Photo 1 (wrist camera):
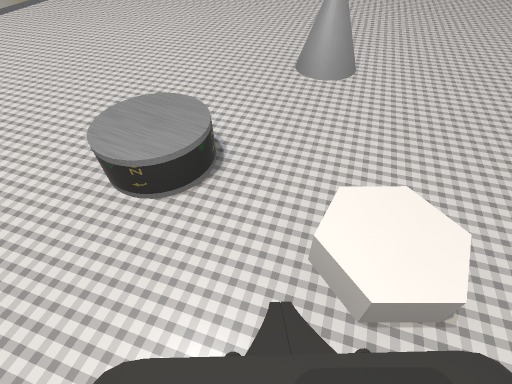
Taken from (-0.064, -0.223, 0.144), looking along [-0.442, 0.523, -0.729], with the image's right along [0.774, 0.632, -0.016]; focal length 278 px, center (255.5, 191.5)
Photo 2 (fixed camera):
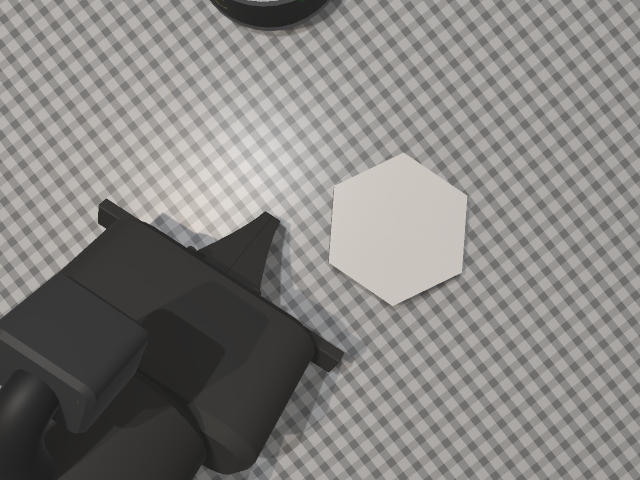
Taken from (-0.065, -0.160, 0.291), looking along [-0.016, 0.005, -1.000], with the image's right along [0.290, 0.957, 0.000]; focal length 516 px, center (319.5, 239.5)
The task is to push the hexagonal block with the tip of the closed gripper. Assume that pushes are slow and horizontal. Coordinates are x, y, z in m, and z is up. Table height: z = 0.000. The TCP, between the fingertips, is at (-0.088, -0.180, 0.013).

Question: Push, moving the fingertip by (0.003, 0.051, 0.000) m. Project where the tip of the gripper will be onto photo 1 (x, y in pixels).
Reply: (338, 240)

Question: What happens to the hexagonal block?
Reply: It slides, and turns clockwise by about 15° (seen from above).

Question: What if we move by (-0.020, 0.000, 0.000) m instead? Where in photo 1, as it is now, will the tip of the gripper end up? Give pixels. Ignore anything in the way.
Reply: (246, 283)

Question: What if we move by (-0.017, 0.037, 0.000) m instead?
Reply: (293, 238)
